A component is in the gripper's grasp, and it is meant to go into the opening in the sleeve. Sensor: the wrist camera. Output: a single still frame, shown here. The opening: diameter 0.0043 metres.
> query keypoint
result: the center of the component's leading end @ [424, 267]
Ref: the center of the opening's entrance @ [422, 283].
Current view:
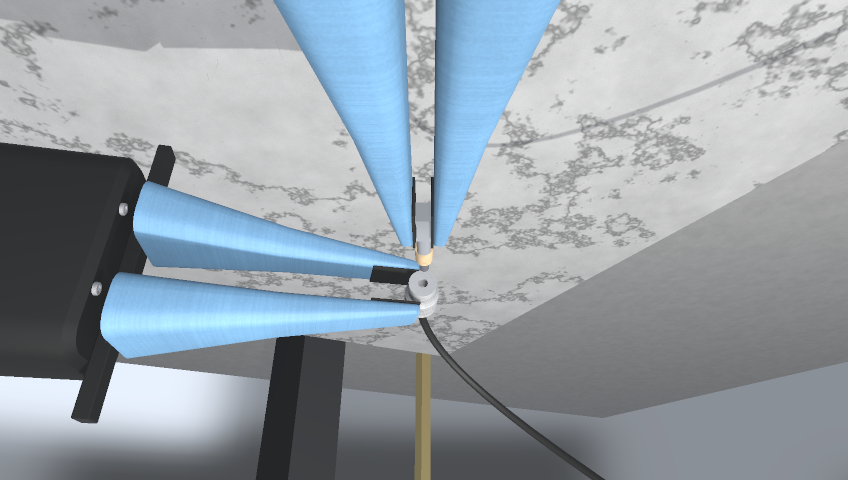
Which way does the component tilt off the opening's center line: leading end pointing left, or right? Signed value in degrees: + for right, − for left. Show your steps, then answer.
Leading end at [424, 267]
30 mm back along its center line: [423, 231]
If it were straight, that would be at [427, 232]
The difference has a component of 4.6 px left
At about 2.7 px/mm, that's 4.6 / 2.7 = 1.7 mm
Its back end leans asin(1.7 / 30) = 3° that way, so its leading end points right
Answer: 3
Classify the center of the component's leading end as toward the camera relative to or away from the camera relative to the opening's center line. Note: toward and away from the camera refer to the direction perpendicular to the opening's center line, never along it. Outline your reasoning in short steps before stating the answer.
Leading end at [424, 267], opening at [422, 283]
Gap along the axis ≈ 7.5 mm
Pushed straight in, it lands at [423, 275]
Its miss has a component of 7.9 px away from the camera
Scale that way ≈ 2.12 px/mm
Offset = 7.9 / 2.12 = 3.7 mm
Answer: away
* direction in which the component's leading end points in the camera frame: [0.01, 0.50, 0.87]
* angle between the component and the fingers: 0°
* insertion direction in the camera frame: [-0.05, 0.48, 0.88]
